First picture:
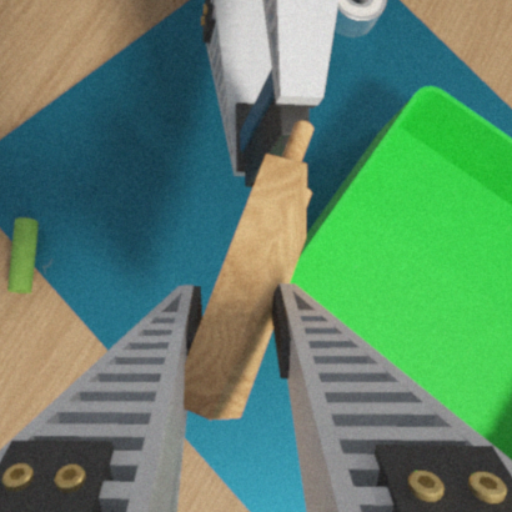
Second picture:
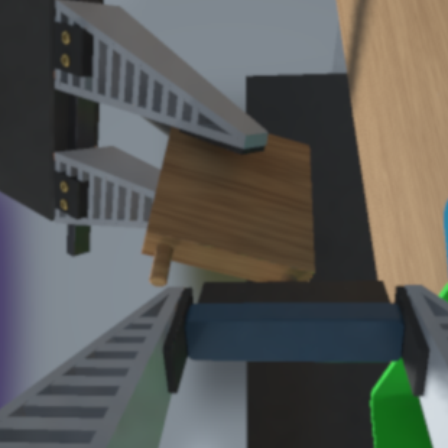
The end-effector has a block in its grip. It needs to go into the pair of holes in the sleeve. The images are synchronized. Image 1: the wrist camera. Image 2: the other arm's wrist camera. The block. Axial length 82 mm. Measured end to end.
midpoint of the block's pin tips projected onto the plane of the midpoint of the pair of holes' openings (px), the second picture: (222,308)
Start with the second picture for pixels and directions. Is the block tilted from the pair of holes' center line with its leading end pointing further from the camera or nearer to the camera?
further
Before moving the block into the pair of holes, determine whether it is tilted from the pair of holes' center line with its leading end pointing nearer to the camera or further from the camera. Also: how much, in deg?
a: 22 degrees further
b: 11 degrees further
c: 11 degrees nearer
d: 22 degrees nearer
a
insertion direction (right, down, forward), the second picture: [-0.09, 0.46, -0.88]
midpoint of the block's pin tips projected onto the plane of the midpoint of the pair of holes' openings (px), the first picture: (303,142)
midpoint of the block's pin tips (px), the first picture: (304,161)
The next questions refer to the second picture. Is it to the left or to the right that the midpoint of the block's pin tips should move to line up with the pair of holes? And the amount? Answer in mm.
19 mm right
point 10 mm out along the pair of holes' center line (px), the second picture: (291,279)
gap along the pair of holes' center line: 6 mm
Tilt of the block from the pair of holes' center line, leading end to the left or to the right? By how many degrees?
3 degrees right
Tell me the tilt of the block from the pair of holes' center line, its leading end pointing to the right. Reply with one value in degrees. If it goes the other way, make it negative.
3
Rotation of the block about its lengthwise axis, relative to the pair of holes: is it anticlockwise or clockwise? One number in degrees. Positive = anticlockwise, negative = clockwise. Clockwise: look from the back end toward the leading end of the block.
21
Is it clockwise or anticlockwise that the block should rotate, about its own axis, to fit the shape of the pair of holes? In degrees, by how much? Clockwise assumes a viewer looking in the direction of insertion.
21 degrees clockwise
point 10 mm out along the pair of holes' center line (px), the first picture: (273,192)
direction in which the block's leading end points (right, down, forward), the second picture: [-0.07, 0.76, -0.65]
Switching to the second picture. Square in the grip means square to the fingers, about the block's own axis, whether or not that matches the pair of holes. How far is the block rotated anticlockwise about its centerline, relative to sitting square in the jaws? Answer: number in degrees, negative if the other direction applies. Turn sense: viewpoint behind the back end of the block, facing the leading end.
8
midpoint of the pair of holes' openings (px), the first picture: (272,165)
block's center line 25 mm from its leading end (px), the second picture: (230,239)
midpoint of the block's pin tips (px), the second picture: (224,298)
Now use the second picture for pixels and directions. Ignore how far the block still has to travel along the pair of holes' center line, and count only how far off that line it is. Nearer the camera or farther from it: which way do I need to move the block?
Nearer the camera.
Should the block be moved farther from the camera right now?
No
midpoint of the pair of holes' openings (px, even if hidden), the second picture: (291,295)
